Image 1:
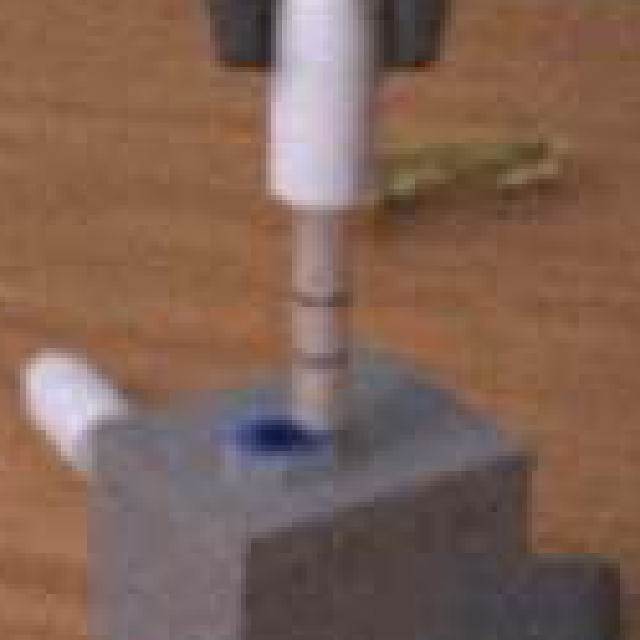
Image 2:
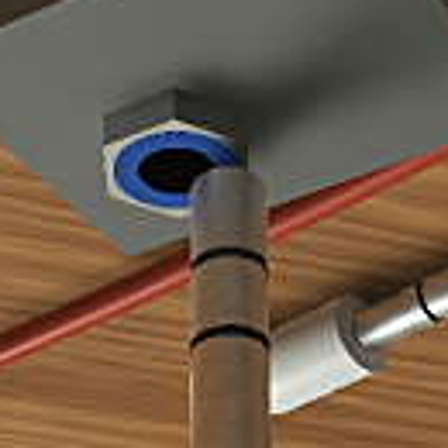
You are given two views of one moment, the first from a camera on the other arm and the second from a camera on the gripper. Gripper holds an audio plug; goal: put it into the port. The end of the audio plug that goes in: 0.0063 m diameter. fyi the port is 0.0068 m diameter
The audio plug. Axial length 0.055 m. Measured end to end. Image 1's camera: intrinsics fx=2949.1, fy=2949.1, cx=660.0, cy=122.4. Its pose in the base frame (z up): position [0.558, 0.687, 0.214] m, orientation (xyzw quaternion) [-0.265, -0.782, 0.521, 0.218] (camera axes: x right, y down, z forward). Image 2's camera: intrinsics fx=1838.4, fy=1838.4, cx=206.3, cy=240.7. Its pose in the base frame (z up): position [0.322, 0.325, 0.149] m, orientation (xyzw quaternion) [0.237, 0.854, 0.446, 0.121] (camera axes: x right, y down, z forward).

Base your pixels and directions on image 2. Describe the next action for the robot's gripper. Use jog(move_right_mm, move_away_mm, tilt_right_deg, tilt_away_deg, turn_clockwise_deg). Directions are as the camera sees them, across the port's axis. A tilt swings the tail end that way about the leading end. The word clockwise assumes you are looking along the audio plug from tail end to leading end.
jog(-4.4, 0.3, 0, 0, 0)
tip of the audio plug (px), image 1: [320, 424]
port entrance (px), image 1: [281, 436]
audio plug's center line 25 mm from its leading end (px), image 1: [324, 226]
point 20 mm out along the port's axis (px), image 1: [285, 279]
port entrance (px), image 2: [176, 170]
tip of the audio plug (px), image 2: [228, 180]
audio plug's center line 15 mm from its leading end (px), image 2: [229, 329]
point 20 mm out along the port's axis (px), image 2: [175, 370]
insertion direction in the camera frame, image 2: [0.00, -0.82, 0.57]
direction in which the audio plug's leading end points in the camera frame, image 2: [0.00, -0.82, 0.57]
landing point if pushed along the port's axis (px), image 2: [228, 168]
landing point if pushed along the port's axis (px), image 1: [320, 434]
